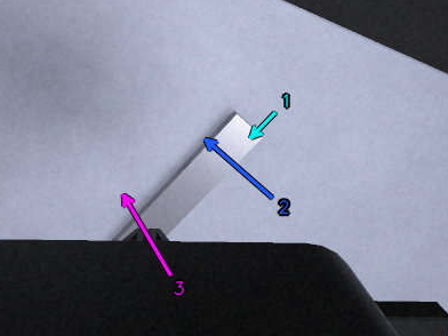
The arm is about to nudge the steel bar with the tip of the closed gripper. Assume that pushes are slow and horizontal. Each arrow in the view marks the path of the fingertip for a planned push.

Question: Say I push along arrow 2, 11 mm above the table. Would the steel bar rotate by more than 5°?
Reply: Yes
